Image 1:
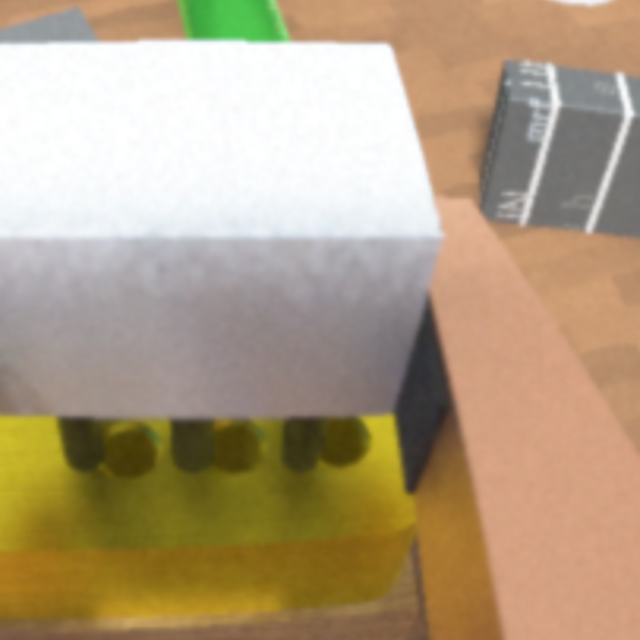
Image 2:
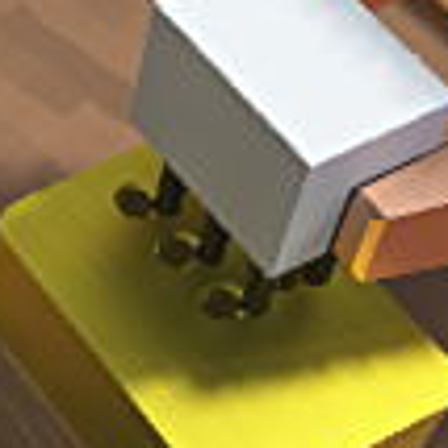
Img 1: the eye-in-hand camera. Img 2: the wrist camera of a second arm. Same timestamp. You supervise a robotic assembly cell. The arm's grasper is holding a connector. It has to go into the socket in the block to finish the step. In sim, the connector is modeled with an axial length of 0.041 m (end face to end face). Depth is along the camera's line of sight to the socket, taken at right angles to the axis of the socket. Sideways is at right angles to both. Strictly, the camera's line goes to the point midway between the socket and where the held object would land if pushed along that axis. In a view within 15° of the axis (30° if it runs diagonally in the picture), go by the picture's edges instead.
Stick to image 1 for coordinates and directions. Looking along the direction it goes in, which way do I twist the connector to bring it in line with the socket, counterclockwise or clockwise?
Twist it 2° counterclockwise.
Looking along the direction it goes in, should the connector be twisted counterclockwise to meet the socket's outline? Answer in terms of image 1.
Yes.
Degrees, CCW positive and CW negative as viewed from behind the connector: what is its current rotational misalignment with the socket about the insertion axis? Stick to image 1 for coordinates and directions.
-2°
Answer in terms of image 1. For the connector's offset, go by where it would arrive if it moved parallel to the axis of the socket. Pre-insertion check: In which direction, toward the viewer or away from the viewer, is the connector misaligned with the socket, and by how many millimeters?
Toward the viewer, 2.3 mm
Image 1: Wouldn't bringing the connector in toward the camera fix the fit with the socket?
No
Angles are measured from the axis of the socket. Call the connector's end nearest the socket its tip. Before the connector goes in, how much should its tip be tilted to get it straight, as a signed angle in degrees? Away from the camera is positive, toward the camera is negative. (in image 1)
+2°
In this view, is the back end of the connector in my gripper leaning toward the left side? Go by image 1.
No
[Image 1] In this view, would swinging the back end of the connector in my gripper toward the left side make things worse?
No
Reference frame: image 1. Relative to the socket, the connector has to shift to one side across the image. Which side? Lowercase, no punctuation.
right
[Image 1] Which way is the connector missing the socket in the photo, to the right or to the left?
It's missing it to the left.
